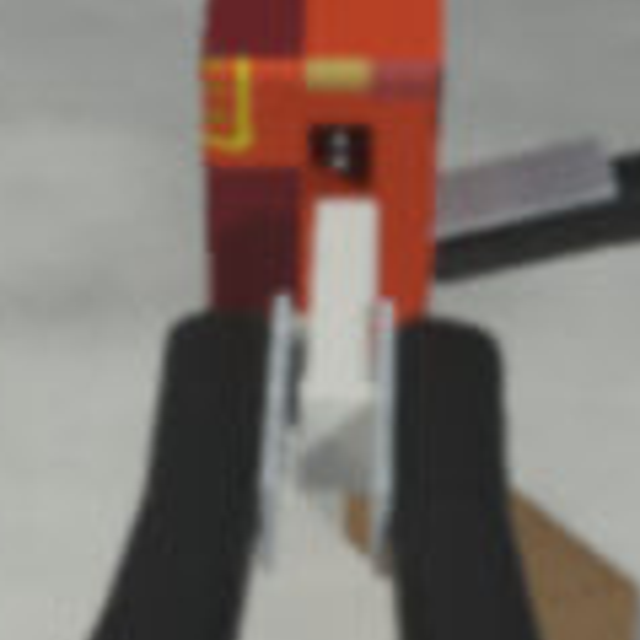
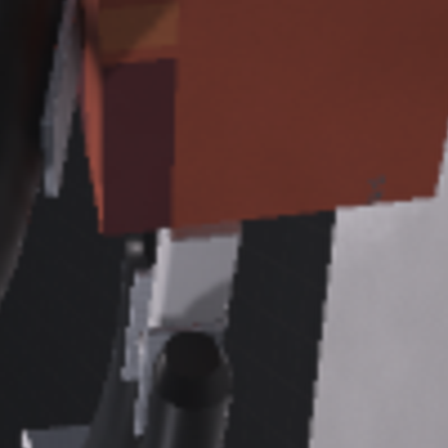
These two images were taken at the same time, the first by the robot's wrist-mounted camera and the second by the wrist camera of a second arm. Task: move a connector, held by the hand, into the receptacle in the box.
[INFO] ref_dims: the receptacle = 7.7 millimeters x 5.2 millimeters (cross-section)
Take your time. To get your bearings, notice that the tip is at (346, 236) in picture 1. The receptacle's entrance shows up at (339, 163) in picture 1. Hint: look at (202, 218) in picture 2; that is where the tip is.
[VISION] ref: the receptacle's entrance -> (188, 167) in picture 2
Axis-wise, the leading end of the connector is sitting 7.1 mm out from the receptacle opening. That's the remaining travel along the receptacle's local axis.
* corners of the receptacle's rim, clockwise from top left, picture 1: (306, 123), (375, 124), (372, 202), (305, 201)
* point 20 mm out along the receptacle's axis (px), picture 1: (334, 337)
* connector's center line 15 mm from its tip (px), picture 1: (340, 363)
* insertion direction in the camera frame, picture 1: [0.10, -0.69, 0.72]
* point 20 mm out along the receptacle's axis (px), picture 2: (183, 294)
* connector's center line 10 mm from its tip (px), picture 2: (192, 280)
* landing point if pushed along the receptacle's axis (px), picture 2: (204, 171)
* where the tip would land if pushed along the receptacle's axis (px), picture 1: (347, 178)
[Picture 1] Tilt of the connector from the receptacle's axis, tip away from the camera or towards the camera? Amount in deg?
4° away
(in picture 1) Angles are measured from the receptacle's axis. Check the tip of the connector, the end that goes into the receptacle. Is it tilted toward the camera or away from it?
Away from it
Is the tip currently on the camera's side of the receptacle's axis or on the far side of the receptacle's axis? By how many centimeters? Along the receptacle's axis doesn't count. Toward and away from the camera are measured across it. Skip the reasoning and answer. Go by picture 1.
0.14 cm to the far side
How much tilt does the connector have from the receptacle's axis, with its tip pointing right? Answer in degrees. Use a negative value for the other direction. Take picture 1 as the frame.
1
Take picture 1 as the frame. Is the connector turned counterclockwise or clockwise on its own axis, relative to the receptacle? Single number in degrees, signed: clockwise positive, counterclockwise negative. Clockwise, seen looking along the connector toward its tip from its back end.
1
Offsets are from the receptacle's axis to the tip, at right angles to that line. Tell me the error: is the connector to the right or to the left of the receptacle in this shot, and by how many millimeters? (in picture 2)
To the right, 1.5 millimeters
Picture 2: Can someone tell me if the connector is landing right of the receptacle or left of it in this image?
It's landing right of it.
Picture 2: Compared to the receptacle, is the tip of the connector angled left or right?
Right.
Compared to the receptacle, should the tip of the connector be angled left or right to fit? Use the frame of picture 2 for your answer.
Left.
